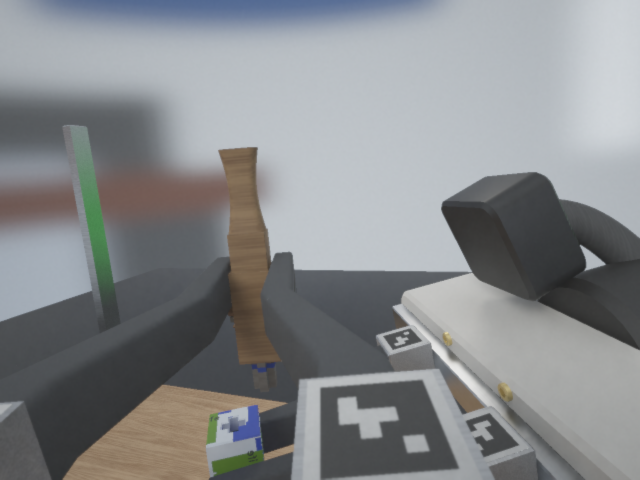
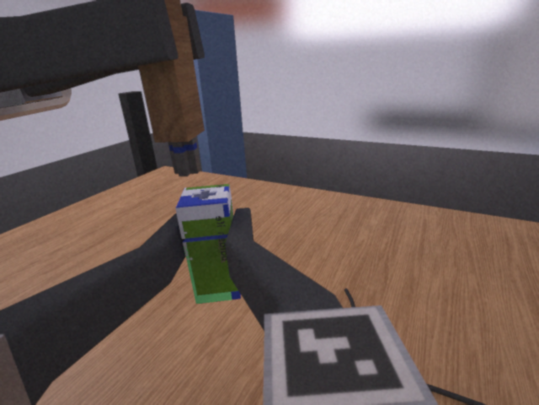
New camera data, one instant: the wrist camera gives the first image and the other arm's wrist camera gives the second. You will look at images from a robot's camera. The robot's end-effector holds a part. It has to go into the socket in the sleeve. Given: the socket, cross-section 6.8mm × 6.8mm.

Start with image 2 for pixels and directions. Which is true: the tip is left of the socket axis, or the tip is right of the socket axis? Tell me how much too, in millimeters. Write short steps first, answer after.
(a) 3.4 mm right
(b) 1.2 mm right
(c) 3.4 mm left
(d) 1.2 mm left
Tip at [187, 172], socket at [204, 194]
Gap along the axis ≈ 10.9 mm
Pushed straight in, it lands at [194, 209]
Its miss has a component of 11.9 px left
Scale that way ≈ 3.49 px/mm
Offset = 11.9 / 3.49 = 3.4 mm
Answer: c
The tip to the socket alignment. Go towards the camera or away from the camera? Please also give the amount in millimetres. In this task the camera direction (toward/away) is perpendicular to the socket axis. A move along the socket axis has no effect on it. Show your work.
Image 2: tip at [187, 172], socket at [204, 194]
Image 1: tip at [266, 385], socket at [233, 423]
Let g be the gap along the axis, d the offset away from image 2's camera, and s the offset to the right in image 2
s ≈ -3.4 mm
In image 2 it looks 6.3 mm out along the axis: 0.93 g + 0.37 d + 0.01 s = 6.3
In image 1 it looks 10.6 mm across the axis (right is positive): -1.0 d - 0.09 s = 10.6
Solving: g = 10.9 mm, d = -10.3 mm
Answer: Away, 10.3 mm
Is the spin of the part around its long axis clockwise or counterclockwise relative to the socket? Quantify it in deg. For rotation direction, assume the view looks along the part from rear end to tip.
Clockwise, 13°
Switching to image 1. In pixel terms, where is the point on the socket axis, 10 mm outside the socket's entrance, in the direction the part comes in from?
[229, 393]
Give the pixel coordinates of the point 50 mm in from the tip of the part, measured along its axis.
[246, 219]
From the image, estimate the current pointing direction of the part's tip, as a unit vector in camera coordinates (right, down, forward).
[0.08, 0.98, 0.18]
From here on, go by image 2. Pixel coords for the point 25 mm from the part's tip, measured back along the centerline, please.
[168, 70]
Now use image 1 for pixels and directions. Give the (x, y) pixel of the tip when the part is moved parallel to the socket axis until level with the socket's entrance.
[270, 418]
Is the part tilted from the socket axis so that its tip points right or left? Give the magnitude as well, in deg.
0°
